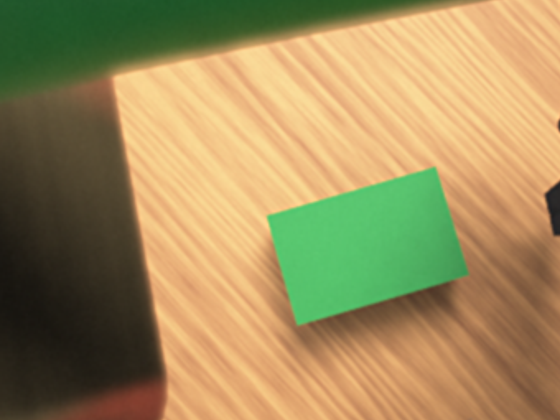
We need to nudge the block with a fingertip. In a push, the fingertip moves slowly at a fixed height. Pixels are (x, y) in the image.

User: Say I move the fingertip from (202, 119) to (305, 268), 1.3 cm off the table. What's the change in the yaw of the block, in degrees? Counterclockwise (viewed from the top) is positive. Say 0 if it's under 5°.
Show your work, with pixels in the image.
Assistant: In the image, it goes mostly down.
The center of mass is at (365, 248).
The push's line passes left of the center of mass.
Pushing down, left of the center of mass, turns it counterclockwise.
Answer: 38
